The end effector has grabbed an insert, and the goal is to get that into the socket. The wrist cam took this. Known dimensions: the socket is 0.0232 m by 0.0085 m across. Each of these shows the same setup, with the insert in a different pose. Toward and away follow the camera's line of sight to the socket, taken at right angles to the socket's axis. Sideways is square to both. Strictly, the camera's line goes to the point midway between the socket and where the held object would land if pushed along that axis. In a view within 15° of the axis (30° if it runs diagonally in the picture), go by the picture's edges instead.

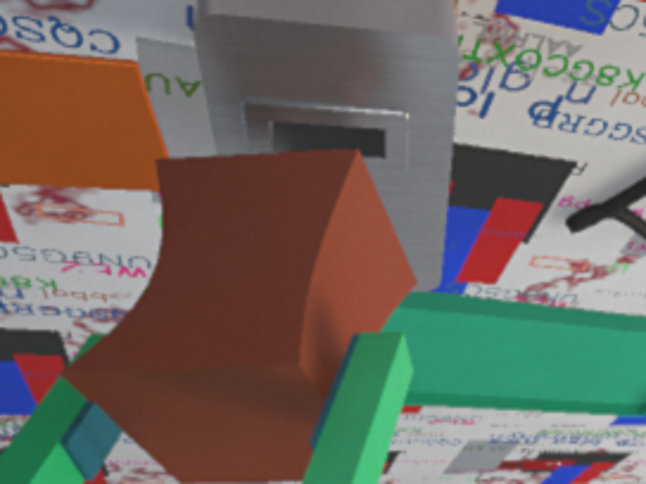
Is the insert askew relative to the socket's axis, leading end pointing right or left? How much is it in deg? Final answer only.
Right, 11 degrees
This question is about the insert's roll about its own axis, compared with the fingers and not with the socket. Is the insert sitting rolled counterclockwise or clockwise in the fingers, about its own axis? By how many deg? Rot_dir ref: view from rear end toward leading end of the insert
Counterclockwise, 3 degrees
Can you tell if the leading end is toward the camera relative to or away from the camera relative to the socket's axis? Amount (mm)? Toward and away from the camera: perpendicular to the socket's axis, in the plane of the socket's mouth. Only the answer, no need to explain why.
Away, 0.8 mm
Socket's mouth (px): (328, 140)
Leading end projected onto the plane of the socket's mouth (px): (317, 142)

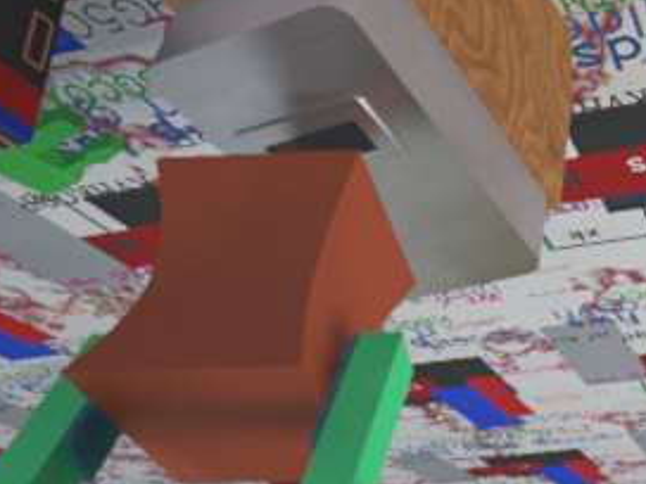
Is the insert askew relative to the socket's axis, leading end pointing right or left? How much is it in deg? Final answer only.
0 degrees
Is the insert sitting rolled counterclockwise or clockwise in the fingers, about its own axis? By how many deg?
Counterclockwise, 2 degrees
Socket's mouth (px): (321, 148)
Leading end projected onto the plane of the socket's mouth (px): (320, 148)

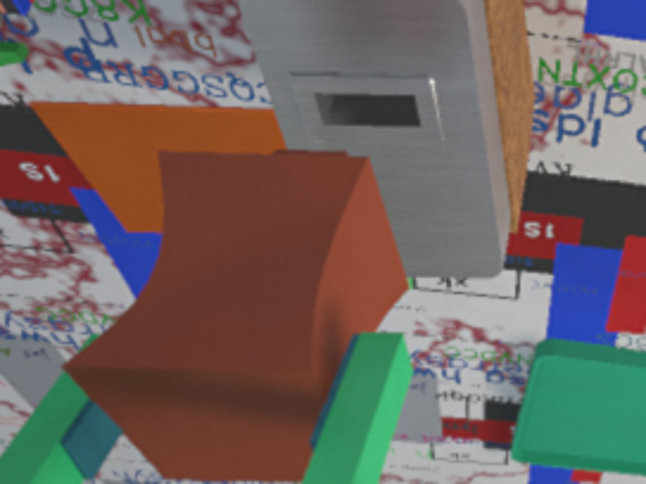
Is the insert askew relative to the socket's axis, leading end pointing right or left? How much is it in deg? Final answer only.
Left, 3 degrees
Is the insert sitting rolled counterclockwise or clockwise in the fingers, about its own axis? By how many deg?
Clockwise, 2 degrees
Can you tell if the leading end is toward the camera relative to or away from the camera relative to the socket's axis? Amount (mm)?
Toward, 2.4 mm
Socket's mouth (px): (368, 110)
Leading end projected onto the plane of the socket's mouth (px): (344, 89)

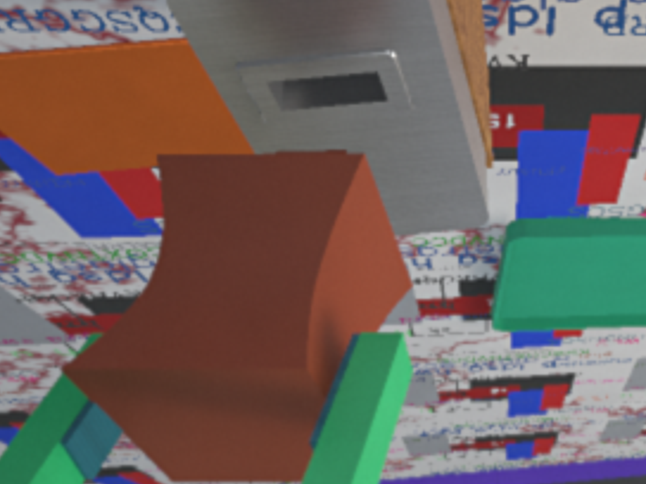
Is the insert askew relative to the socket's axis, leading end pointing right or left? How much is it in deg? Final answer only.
Right, 9 degrees
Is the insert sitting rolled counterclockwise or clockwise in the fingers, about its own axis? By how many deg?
0 degrees
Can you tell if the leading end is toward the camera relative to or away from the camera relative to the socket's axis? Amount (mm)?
Away, 4.3 mm
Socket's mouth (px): (328, 91)
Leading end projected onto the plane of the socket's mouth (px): (319, 104)
